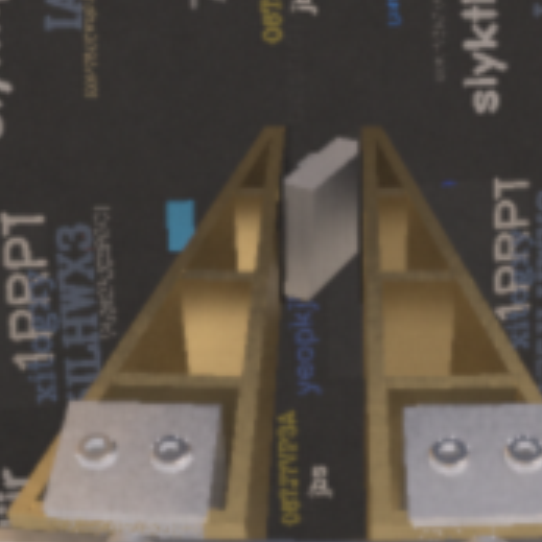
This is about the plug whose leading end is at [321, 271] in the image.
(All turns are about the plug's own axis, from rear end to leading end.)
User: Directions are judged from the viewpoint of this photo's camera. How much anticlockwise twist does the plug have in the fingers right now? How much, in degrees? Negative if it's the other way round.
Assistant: -23

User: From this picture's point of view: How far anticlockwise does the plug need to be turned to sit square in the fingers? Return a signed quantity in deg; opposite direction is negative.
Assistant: 23

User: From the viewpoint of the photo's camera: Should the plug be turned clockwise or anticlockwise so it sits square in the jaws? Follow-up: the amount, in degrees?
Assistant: 23° anticlockwise

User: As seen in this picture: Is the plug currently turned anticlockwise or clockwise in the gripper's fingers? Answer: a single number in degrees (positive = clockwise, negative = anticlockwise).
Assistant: 23
